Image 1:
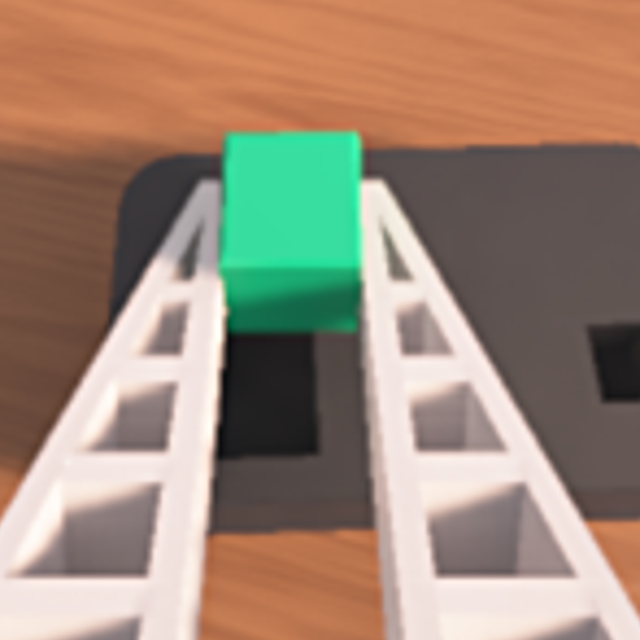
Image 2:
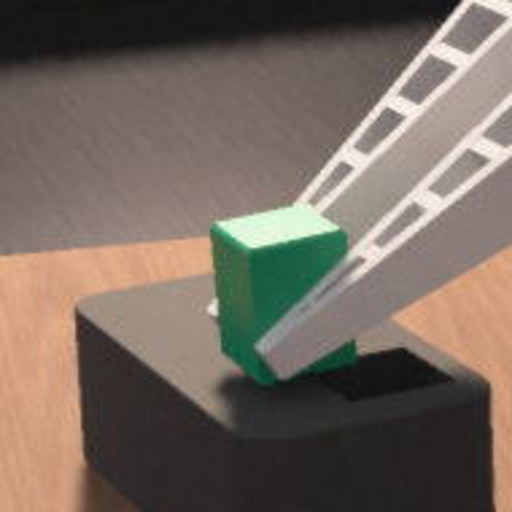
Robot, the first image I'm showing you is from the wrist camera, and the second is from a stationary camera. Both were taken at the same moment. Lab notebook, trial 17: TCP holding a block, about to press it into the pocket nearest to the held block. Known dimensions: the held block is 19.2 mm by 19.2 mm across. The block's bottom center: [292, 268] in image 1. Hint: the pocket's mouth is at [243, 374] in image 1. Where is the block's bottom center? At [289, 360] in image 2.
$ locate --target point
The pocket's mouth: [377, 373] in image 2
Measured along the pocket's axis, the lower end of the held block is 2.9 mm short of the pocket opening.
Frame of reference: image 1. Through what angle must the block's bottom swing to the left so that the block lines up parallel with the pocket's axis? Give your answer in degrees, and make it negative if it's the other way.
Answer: 0
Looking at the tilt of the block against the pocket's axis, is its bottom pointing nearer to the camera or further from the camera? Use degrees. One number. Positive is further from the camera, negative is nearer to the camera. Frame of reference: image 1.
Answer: -3
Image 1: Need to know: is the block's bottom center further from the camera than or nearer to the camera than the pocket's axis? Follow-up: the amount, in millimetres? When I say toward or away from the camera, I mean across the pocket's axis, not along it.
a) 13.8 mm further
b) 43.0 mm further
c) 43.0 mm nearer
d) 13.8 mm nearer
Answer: a
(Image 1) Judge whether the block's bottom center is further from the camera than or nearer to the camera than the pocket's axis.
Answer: further
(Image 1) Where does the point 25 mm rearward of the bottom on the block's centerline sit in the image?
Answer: [290, 197]
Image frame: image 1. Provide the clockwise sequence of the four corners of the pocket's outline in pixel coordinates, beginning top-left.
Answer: [173, 299], [313, 295], [320, 456], [166, 461]
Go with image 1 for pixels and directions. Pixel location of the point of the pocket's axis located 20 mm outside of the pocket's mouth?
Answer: [238, 336]
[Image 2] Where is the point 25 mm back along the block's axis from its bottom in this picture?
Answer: [277, 231]
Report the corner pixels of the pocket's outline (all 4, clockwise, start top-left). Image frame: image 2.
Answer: [298, 367], [403, 346], [457, 380], [349, 402]
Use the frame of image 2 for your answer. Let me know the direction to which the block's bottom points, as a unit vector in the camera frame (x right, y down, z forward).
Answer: [0.08, 0.98, 0.20]
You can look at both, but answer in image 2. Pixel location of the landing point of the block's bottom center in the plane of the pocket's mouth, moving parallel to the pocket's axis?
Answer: [289, 375]
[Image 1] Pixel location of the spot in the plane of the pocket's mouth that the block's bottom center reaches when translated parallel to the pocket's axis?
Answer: [292, 274]
